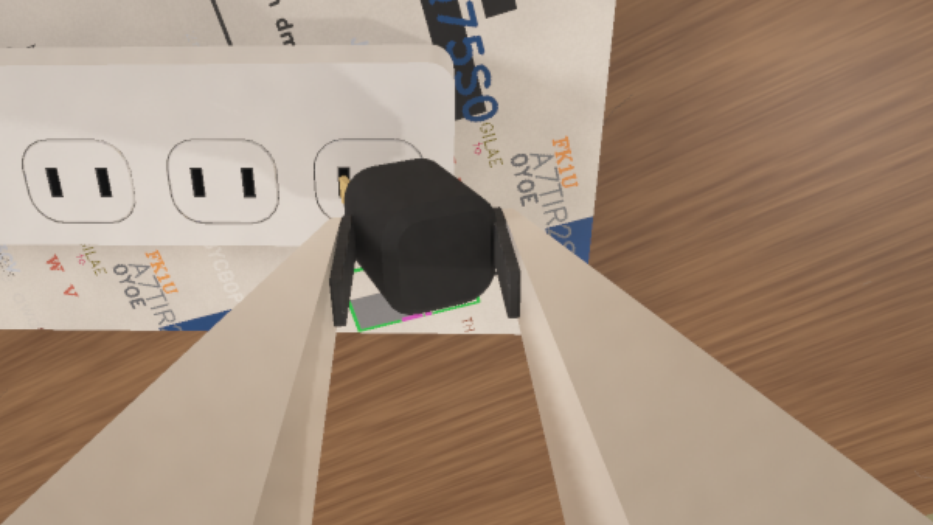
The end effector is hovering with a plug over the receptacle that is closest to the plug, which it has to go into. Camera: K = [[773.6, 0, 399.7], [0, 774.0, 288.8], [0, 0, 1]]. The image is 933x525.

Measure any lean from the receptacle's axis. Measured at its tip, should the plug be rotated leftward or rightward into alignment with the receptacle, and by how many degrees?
Rightward, 23°
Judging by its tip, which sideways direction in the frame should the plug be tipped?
Right
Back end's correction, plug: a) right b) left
b
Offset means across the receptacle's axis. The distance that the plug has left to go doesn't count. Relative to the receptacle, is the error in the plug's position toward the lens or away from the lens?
Toward the lens
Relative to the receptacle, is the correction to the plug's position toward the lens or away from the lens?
Away from the lens
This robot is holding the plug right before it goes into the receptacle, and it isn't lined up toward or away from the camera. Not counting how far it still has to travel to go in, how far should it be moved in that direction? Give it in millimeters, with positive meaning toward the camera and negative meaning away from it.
-2 mm
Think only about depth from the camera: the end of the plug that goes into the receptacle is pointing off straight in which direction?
Away from the camera
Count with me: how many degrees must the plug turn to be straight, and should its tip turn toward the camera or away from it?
6 degrees, toward the camera.
